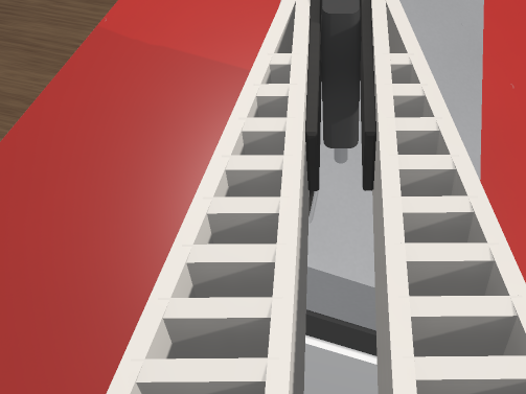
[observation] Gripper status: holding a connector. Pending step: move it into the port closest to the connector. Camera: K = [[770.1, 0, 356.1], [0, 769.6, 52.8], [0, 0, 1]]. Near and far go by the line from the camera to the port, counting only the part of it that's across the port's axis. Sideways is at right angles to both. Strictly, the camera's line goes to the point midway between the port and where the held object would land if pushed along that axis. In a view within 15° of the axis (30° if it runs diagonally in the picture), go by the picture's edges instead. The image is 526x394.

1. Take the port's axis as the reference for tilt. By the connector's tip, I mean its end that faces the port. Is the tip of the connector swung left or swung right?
It's swung right.

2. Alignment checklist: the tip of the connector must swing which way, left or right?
left

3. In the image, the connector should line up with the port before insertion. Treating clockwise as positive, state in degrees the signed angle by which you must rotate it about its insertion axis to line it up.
+8.8°

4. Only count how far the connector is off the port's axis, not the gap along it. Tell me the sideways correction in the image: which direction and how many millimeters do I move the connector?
Left, 0.8 mm

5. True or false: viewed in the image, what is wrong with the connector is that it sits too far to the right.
True

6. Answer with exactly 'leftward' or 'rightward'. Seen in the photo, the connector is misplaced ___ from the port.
rightward
